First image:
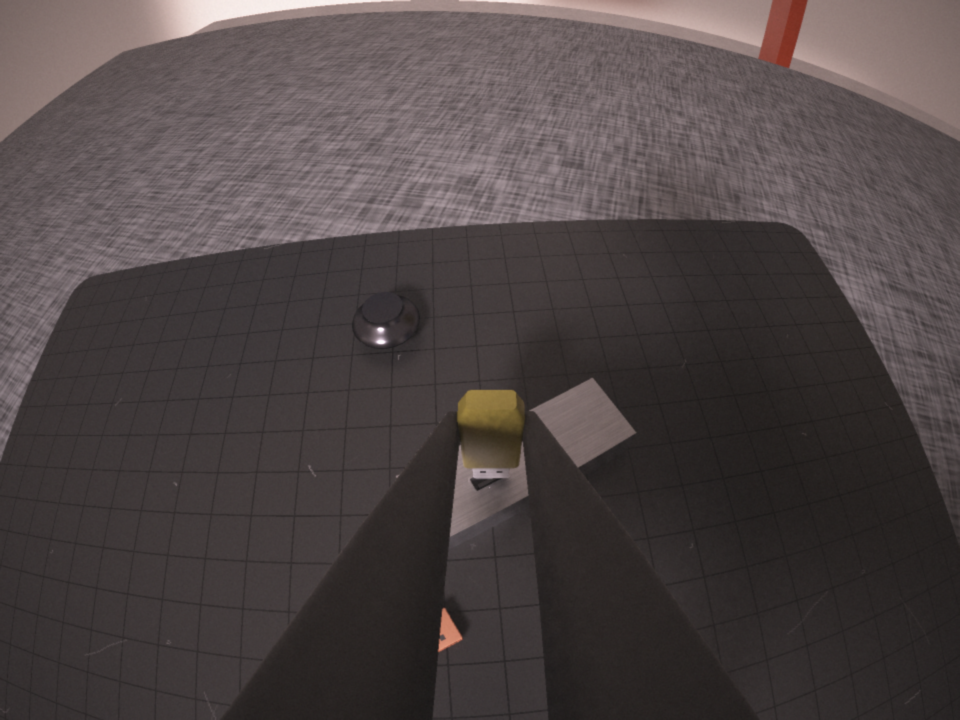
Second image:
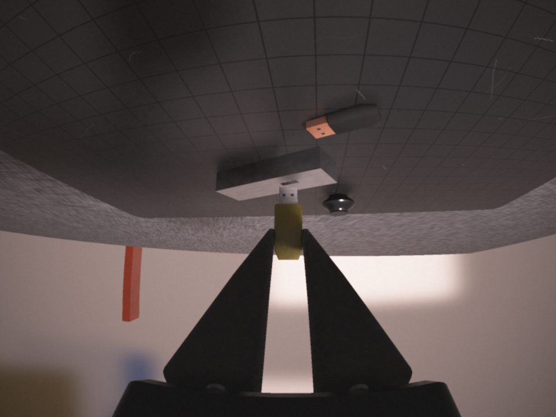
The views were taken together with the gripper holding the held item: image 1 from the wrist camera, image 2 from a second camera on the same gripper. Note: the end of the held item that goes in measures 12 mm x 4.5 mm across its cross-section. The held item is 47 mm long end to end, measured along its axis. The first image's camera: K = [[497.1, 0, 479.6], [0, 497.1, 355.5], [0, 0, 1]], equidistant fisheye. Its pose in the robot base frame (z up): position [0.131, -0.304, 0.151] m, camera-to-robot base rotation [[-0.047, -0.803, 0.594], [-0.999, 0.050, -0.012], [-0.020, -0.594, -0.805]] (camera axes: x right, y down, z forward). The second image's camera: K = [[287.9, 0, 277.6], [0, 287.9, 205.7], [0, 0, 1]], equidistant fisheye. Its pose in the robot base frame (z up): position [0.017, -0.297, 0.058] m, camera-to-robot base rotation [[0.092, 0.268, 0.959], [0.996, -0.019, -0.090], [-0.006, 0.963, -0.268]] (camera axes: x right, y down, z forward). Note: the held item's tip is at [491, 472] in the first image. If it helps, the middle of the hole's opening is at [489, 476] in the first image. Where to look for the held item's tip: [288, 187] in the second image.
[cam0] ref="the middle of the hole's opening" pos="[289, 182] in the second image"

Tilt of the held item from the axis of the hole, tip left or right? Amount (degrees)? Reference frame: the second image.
0 degrees
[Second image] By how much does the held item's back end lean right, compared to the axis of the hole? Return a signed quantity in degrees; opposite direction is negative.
0
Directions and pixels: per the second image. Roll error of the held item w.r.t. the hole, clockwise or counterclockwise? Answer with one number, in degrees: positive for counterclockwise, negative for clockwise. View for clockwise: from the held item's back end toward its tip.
-29
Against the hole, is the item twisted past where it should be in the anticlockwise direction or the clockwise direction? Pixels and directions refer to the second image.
clockwise
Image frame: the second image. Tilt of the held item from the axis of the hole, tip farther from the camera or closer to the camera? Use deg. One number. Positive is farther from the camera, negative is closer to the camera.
0
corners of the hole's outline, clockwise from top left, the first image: [469, 479], [501, 462], [509, 474], [476, 491]
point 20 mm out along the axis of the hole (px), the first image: [489, 452]
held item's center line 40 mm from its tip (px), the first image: [491, 413]
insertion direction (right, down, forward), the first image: [0.02, 0.59, 0.80]
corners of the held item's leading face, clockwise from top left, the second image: [279, 186], [297, 186], [297, 189], [279, 189]
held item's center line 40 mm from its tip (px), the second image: [288, 248]
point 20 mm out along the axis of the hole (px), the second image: [289, 212]
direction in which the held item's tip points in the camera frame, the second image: [0.01, -0.96, 0.27]
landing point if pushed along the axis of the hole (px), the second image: [288, 183]
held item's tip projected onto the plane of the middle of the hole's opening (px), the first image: [491, 476]
